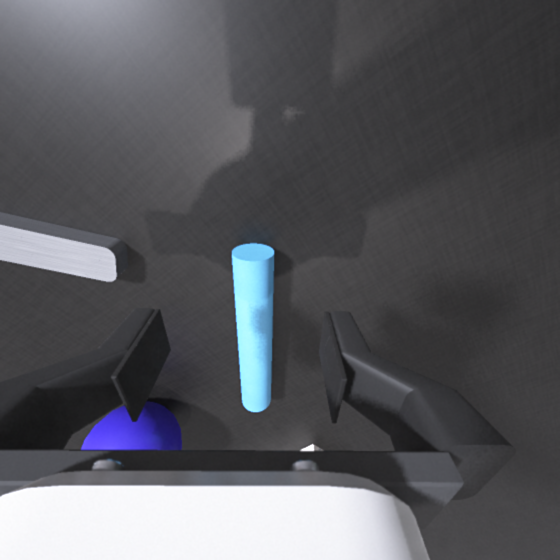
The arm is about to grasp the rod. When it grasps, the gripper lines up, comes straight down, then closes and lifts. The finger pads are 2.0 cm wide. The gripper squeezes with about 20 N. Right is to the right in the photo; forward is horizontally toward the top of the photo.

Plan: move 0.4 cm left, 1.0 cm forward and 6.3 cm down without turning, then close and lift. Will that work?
Yes
